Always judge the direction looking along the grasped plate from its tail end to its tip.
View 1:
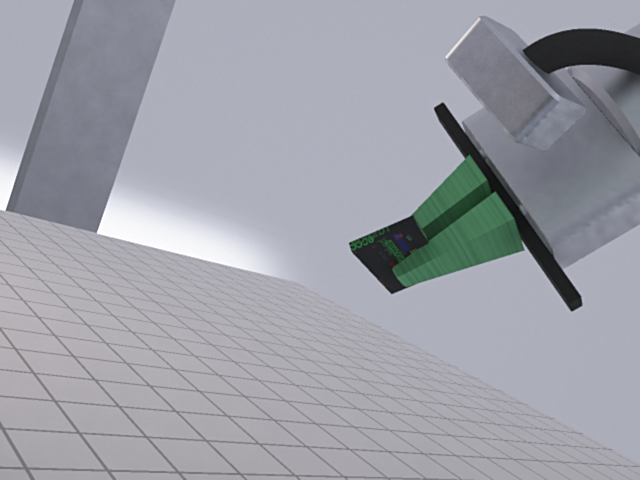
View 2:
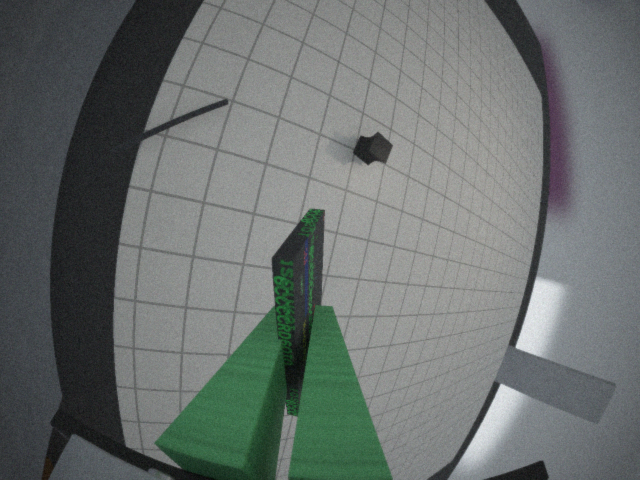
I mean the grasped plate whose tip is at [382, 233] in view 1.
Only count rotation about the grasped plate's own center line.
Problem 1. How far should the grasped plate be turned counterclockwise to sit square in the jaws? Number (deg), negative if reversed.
-9.3

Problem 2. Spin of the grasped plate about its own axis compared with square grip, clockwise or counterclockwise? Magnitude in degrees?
9.3 degrees counterclockwise
